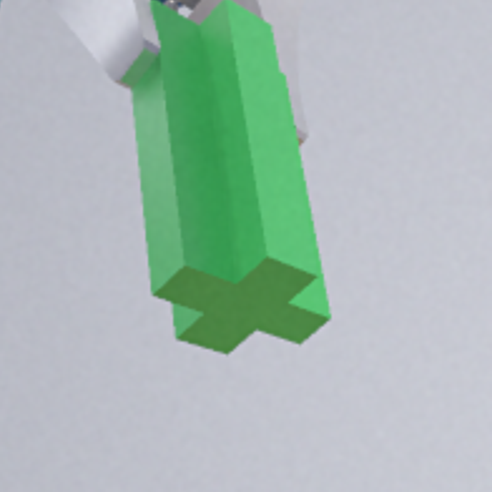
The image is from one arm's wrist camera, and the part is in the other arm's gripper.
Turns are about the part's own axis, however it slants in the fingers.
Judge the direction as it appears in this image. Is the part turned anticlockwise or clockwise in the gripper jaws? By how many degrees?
anticlockwise, 2°

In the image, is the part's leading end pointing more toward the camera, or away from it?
toward

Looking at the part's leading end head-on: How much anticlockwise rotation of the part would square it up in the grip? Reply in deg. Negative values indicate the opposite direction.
-2
